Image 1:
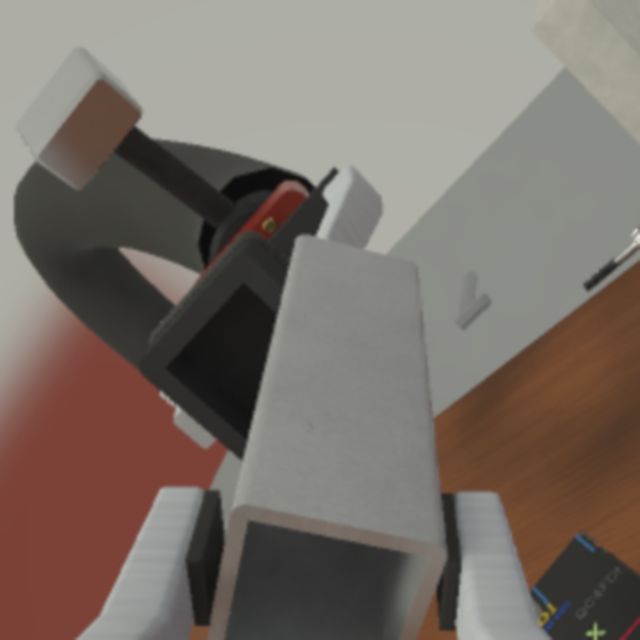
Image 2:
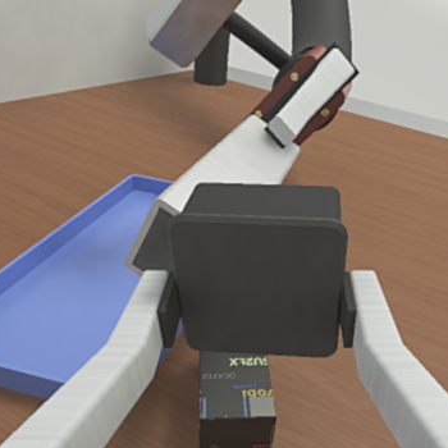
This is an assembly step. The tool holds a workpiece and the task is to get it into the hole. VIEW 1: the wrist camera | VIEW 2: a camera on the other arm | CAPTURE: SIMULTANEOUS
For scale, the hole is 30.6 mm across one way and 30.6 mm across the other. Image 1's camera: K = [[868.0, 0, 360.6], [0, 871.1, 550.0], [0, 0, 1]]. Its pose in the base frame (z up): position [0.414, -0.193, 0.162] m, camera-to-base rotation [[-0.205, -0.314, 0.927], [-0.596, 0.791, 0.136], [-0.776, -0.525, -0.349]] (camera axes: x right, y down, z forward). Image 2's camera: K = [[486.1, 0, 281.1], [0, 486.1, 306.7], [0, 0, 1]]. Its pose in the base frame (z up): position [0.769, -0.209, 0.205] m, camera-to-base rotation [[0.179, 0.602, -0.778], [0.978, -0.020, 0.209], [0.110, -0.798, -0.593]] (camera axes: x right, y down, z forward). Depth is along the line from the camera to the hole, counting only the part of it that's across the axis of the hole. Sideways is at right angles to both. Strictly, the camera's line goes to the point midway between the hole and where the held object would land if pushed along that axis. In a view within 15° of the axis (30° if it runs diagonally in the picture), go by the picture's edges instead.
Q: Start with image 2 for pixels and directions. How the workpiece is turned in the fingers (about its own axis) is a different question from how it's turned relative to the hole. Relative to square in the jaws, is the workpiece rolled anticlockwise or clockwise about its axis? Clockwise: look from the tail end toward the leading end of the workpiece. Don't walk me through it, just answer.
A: clockwise
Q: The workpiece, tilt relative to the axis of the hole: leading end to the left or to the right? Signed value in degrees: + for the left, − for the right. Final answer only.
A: 8
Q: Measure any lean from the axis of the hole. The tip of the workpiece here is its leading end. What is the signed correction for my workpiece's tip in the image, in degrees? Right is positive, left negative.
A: 8°
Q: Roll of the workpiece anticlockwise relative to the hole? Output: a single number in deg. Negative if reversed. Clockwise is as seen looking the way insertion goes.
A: 32
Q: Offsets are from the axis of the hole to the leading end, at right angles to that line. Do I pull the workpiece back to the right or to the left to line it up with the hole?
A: right
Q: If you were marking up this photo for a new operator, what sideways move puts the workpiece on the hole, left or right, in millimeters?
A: Right, 24.9 mm
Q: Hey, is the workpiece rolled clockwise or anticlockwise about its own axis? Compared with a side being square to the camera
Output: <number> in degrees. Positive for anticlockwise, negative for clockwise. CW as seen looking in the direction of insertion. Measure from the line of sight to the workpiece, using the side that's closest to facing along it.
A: -7
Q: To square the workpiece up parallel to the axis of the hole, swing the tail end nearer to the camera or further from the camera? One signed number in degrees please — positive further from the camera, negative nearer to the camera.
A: -1
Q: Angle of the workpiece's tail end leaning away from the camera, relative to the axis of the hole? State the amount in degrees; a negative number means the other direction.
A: 1
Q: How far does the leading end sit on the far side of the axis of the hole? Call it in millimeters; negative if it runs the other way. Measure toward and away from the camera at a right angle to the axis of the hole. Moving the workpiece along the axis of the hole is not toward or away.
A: 15.8
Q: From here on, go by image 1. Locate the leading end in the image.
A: [345, 307]
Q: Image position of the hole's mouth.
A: [249, 368]
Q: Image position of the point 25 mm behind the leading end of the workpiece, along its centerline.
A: [341, 350]
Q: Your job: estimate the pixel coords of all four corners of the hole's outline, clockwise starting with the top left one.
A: [243, 281], [333, 367], [253, 446], [164, 368]
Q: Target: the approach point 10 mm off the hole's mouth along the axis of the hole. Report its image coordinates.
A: [245, 380]
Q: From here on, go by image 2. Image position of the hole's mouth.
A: [267, 248]
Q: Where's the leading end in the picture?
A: [179, 258]
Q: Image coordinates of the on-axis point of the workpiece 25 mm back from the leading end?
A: [204, 226]
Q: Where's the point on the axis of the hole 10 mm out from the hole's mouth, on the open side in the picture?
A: [270, 232]
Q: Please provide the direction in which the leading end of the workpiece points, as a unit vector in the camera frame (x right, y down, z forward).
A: [-0.20, 0.54, -0.81]
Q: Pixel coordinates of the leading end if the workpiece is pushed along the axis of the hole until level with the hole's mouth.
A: [177, 262]
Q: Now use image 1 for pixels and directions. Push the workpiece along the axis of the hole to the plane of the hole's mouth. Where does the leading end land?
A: [345, 305]
